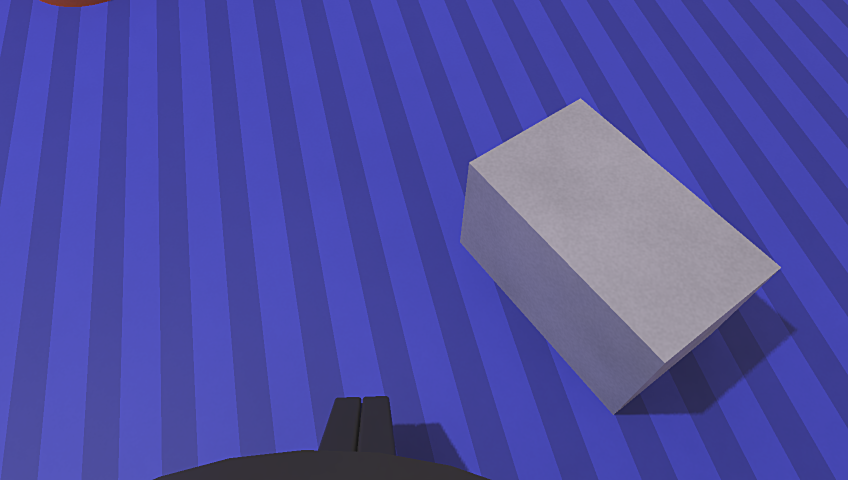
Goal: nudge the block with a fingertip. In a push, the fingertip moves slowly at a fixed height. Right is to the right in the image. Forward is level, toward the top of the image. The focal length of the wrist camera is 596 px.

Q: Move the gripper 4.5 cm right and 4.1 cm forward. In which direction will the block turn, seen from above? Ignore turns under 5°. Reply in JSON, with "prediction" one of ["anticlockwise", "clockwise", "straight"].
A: {"prediction": "clockwise"}

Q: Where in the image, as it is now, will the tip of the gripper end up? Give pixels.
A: (559, 252)
